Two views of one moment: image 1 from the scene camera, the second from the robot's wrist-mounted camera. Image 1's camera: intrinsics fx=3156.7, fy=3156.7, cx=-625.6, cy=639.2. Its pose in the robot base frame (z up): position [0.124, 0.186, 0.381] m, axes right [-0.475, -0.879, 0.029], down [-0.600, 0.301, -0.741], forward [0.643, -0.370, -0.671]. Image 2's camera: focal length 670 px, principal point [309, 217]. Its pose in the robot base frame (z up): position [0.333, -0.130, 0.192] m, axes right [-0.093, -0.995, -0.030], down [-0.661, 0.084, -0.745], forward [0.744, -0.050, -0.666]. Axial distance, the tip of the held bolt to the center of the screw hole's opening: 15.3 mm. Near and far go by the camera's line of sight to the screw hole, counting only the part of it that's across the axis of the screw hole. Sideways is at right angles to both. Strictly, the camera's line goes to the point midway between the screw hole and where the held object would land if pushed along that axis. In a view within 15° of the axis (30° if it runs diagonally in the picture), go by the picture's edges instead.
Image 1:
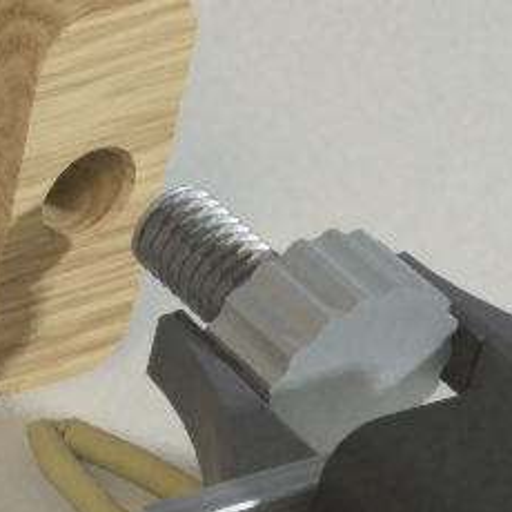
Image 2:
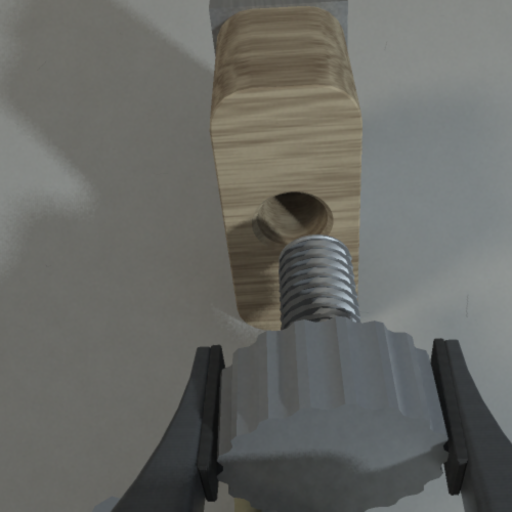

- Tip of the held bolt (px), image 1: [168, 223]
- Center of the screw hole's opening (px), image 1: [88, 197]
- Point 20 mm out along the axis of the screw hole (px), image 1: [161, 260]
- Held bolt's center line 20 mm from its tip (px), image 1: [245, 291]
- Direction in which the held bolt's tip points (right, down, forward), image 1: [-0.45, -0.63, 0.64]
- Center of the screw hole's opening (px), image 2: [292, 223]
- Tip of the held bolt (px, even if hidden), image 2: [314, 258]
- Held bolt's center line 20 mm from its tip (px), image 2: [321, 333]
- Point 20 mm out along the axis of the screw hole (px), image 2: [296, 286]
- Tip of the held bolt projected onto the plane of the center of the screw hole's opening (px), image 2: [310, 211]
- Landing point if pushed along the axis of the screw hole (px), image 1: [112, 174]

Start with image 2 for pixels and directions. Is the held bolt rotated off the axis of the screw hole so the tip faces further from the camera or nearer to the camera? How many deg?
Nearer, 1°

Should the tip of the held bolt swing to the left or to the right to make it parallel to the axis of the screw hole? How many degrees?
0°

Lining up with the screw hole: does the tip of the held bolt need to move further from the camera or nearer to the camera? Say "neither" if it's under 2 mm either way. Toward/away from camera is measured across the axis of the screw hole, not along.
Further

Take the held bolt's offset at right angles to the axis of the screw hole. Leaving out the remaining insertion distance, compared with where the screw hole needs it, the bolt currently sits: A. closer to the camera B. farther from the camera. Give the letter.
A

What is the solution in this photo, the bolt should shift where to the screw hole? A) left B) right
A

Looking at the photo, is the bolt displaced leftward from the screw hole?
No

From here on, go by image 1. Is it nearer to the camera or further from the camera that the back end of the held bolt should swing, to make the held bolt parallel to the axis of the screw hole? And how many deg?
Nearer, 1°
